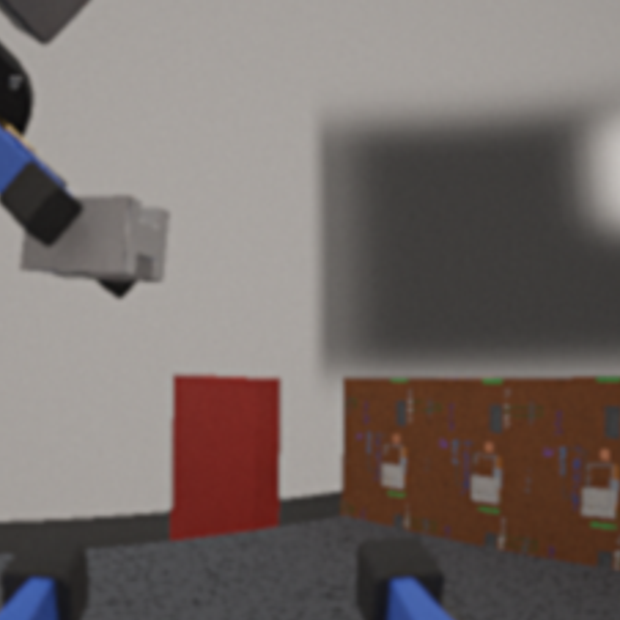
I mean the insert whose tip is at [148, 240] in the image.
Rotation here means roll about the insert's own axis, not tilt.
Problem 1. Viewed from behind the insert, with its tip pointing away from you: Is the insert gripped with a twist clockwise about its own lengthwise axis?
yes
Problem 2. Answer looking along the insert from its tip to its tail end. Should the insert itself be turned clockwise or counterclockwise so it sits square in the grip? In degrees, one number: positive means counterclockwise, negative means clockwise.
-16.3
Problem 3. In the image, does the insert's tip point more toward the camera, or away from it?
toward
